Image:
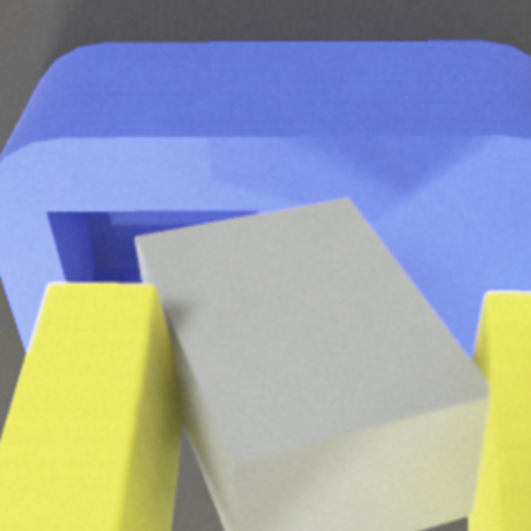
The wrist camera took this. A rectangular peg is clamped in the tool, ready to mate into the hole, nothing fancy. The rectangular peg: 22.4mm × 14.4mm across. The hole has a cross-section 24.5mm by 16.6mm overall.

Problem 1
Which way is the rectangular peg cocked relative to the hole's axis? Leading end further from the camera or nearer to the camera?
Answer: Further

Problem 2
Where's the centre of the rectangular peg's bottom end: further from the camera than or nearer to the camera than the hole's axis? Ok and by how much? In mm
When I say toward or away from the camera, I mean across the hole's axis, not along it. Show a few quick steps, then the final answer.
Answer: Leading end at (250,276), hole at (163,270)
Gap along the axis ≈ 13.5 mm
Pushed straight in, it lands at (259,207)
Its miss has a component of 82.9 px nearer to the camera
Scale that way ≈ 7.03 px/mm
Offset = 82.9 / 7.03 = 11.8 mm
So: Nearer, 11.8 mm

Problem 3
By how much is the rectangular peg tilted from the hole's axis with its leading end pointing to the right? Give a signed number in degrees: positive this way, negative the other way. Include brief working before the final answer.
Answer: Leading end at (250,276)
30 mm back along its center line: (354,463)
If it were straight, that would be at (220,485)
The difference has a component of 125.5 px to the right
At about 11.72 px/mm, that's 125.5 / 11.72 = 10.7 mm
Its back end leans asin(10.7 / 30) = 21° that way, so its leading end points to the left
So: -21

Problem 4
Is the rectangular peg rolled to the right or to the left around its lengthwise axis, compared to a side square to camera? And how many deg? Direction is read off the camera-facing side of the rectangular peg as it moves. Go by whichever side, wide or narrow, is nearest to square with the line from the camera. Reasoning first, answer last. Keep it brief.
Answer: Across its leading end, its midline runs from (145,297) to (348,255)
Square to the camera, that would run from (157,326) to (342,225)
So it's rolled about 20° to the right
So: Right, 20°

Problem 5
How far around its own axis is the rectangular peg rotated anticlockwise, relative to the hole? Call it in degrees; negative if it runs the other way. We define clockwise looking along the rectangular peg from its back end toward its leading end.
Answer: -2

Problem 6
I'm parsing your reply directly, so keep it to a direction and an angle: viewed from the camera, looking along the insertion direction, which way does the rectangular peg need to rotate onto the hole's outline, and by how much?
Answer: counterclockwise 2°

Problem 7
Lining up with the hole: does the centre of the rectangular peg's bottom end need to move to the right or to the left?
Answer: Left

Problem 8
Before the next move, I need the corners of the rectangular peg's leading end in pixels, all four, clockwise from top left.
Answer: (135,237), (348,197), (347,309), (154,352)

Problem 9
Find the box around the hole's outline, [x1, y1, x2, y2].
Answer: [45, 210, 268, 324]

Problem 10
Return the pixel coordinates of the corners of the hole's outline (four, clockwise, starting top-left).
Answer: (45,211), (257,210), (268,323), (77,324)

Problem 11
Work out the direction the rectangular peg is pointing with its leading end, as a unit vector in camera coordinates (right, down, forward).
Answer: [-0.39, -0.65, 0.65]

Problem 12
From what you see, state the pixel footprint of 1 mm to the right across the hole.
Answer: 8.4

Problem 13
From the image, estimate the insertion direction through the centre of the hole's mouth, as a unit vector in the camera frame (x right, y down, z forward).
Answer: [-0.01, -0.71, 0.70]

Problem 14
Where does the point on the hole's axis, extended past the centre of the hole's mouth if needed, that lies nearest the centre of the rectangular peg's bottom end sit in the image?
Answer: (145,340)
